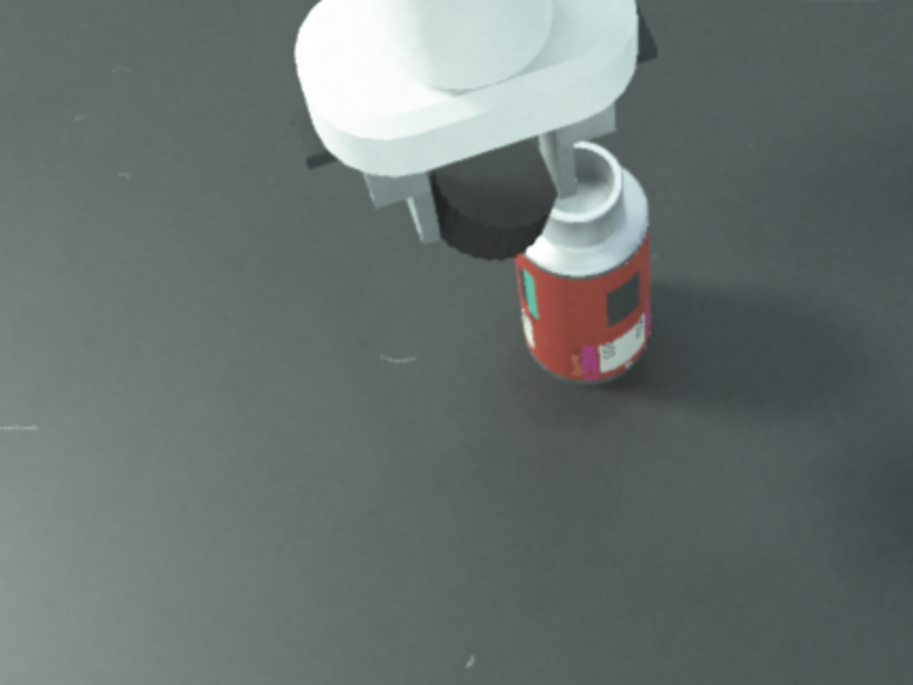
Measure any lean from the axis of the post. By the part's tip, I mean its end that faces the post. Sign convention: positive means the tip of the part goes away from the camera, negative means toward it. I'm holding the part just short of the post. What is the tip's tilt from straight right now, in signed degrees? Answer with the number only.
-6

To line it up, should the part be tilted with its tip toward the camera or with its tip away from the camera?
Tilt it 6° with its tip away from the camera.

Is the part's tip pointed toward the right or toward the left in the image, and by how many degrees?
Toward the left, 18°

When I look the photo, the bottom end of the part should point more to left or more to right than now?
right

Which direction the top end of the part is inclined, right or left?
It is inclined to the right.

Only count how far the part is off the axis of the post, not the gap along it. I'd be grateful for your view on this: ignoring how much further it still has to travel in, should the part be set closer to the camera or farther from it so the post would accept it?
farther

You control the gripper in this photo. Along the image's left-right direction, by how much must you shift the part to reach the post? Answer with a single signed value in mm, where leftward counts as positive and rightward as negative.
-29.0 mm

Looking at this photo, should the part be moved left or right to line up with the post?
It should be moved right.

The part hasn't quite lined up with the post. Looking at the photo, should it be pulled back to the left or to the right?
It should be pulled back to the right.
